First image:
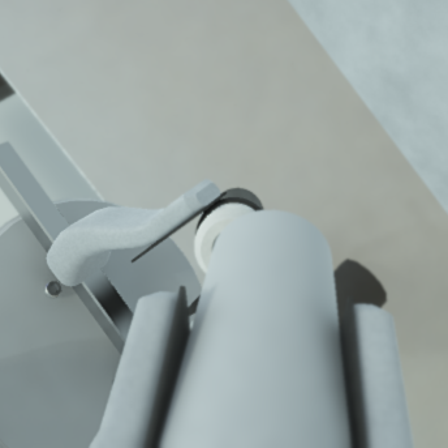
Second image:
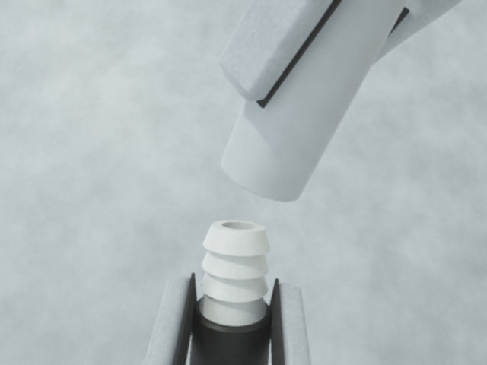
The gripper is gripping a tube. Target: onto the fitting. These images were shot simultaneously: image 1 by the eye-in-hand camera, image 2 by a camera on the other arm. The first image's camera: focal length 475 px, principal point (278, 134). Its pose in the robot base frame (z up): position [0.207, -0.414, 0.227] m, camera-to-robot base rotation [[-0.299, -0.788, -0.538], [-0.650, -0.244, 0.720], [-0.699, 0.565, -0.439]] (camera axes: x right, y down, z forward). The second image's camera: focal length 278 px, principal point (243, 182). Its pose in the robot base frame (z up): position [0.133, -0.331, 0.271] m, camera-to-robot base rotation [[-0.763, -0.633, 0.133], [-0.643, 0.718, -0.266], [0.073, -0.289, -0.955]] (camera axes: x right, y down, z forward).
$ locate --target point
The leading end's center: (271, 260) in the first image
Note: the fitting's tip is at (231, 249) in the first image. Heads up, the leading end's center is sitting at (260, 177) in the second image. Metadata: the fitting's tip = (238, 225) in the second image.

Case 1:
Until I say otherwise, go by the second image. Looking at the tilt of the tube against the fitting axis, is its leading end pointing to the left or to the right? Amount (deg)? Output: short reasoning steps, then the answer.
Leading end at (260, 177)
30 mm back along its center line: (314, 62)
If it were straight, that would be at (269, 61)
The difference has a component of 40.1 px to the right
At about 4.21 px/mm, that's 40.1 / 4.21 = 9.5 mm
Its rear end leans asin(9.5 / 30) = 18° that way, so its leading end points to the left
Final answer: Left, 18 degrees
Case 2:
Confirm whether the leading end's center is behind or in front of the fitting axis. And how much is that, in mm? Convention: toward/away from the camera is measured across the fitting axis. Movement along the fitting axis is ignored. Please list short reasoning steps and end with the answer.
Leading end at (260, 177), fitting at (238, 225)
Gap along the axis ≈ 11.8 mm
Pushed straight on, it lands at (257, 221)
Its miss has a component of 5.2 px away from the viewer
Scale that way ≈ 0.8 px/mm
Offset = 5.2 / 0.8 = 6.5 mm
Final answer: Behind, 6.5 mm
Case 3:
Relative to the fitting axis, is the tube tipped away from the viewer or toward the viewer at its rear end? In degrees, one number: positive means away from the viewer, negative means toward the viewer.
-21
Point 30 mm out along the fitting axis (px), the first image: (225, 283)
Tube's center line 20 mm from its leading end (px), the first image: (265, 344)
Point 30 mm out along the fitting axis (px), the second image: (247, 100)
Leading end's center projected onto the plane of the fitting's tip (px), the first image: (268, 249)
